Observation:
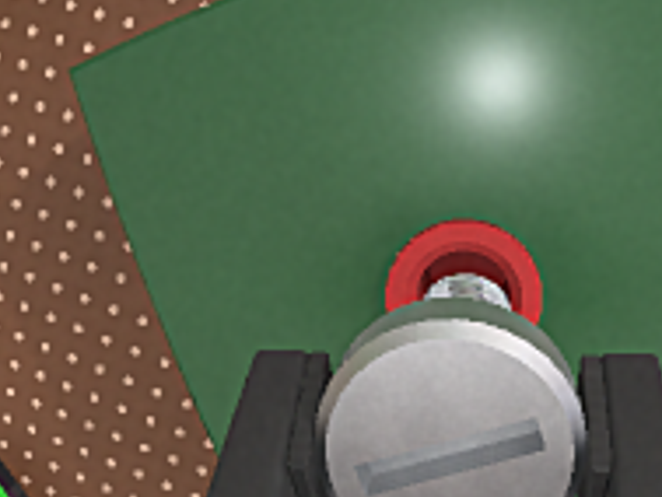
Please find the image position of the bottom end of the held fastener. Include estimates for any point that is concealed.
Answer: [466, 317]
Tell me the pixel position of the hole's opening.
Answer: [463, 299]
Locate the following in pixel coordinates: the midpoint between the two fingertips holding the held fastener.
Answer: [455, 391]
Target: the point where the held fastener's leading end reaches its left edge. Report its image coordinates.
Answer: [423, 311]
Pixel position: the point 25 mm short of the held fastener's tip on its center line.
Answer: [459, 367]
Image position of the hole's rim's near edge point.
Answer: [469, 253]
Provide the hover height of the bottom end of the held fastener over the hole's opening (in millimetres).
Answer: 11.3
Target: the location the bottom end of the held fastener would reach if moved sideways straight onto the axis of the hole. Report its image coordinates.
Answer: [460, 316]
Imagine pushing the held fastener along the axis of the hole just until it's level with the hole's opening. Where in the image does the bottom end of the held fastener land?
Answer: [468, 300]
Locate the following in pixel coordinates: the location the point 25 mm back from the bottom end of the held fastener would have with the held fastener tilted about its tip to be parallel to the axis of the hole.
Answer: [459, 367]
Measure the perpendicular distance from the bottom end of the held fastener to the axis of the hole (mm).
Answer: 1.0
